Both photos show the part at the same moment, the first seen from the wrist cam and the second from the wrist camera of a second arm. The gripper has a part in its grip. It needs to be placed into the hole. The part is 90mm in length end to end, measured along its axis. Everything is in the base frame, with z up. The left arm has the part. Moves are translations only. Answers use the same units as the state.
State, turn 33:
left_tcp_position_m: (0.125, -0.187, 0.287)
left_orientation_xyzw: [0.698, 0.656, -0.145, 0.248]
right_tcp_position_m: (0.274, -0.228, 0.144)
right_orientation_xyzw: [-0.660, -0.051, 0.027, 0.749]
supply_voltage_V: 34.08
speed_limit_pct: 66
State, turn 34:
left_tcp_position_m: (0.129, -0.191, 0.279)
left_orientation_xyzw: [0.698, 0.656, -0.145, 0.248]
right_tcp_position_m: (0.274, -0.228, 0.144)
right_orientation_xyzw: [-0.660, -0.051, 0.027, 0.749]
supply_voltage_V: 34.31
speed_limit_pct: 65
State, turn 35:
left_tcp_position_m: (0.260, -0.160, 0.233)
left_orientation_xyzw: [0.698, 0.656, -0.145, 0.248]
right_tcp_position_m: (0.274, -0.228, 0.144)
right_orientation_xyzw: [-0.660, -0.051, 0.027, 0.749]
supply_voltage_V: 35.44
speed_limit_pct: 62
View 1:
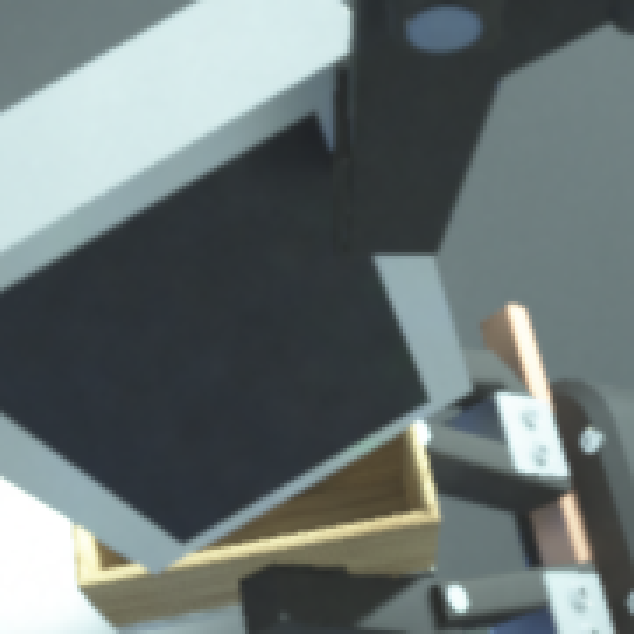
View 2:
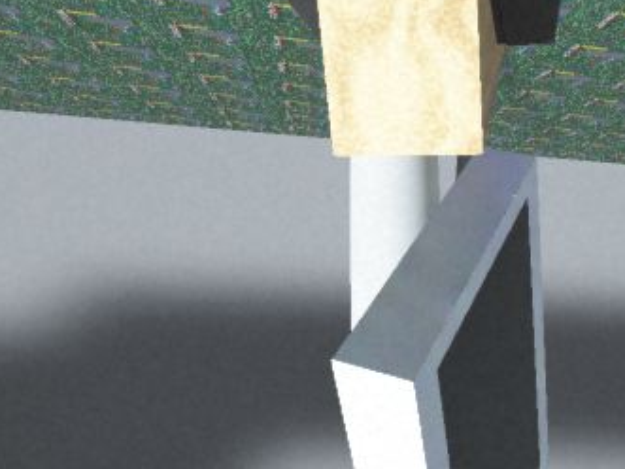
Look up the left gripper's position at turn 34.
(0.129, -0.191, 0.279)

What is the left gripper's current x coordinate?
0.260 m
